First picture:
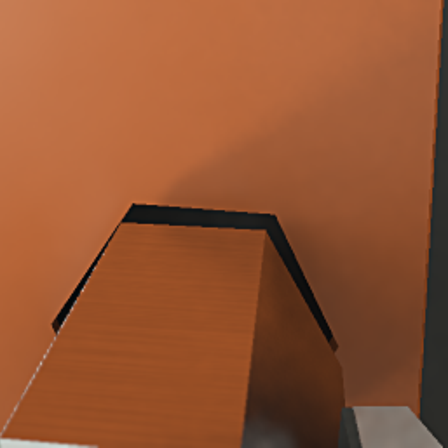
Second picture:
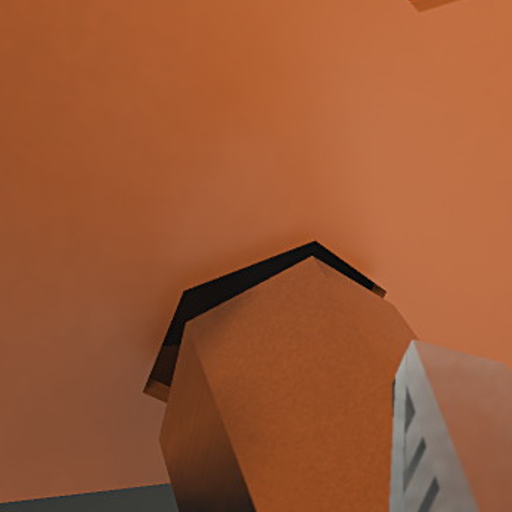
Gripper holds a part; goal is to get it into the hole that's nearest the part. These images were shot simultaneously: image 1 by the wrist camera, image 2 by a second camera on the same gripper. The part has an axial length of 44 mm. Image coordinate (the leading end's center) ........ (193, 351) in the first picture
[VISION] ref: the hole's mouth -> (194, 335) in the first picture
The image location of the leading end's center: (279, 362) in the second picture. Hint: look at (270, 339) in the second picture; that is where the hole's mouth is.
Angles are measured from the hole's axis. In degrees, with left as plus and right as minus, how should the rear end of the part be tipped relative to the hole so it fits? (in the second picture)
+5°
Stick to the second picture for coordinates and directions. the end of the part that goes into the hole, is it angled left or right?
left
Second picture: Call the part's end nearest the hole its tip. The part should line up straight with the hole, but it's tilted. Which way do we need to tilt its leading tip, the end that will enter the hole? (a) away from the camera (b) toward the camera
b
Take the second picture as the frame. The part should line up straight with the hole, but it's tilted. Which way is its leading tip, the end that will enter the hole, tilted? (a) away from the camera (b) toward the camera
a
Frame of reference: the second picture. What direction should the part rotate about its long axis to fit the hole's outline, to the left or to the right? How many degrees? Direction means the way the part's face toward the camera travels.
4° right
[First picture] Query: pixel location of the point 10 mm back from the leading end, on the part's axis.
(182, 399)
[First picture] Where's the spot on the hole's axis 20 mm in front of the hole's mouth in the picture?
(205, 439)
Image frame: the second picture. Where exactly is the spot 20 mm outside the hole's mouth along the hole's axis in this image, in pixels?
(323, 492)
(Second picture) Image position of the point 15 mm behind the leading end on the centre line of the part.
(327, 460)
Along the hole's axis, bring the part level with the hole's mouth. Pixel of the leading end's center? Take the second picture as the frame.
(270, 338)
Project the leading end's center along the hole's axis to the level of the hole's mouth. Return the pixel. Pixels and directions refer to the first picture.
(192, 335)
